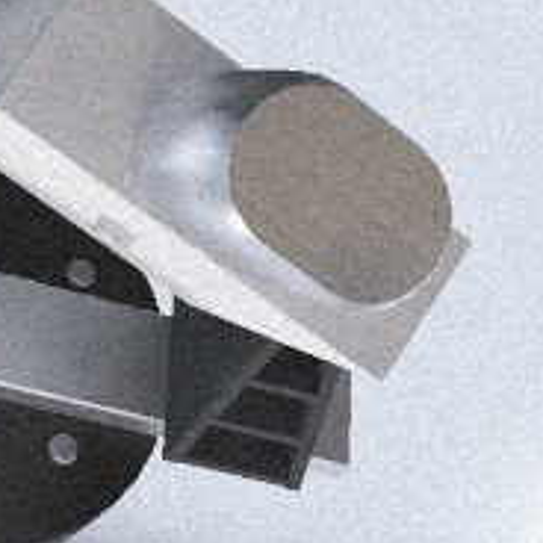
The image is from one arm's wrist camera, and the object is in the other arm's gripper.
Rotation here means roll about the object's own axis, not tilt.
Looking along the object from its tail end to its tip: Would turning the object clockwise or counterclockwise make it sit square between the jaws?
Clockwise
